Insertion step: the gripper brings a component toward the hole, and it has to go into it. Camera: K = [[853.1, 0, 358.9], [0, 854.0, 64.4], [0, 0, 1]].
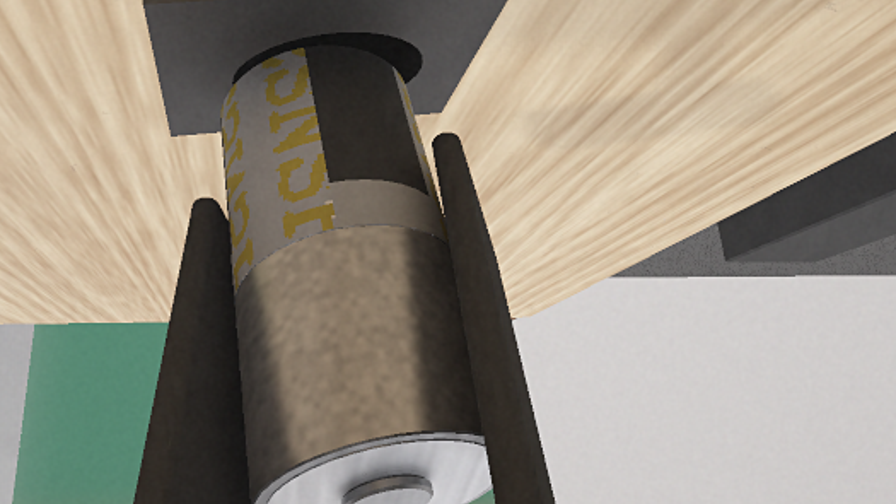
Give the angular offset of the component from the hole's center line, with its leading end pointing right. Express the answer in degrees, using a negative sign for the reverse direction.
-3

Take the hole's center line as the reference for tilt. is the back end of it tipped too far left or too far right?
right

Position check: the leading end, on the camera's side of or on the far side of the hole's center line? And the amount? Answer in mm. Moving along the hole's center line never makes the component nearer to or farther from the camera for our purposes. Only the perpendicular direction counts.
far side, 1 mm

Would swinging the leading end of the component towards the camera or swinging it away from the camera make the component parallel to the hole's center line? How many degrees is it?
towards, 21°
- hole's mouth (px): [328, 75]
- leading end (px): [315, 112]
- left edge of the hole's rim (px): [233, 88]
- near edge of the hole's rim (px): [324, 34]
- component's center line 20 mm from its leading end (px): [337, 233]
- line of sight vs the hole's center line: 67°
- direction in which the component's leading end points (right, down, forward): [-0.17, -0.70, 0.69]
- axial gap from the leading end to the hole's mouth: 5 mm
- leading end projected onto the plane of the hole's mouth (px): [311, 79]
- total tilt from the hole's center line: 21°
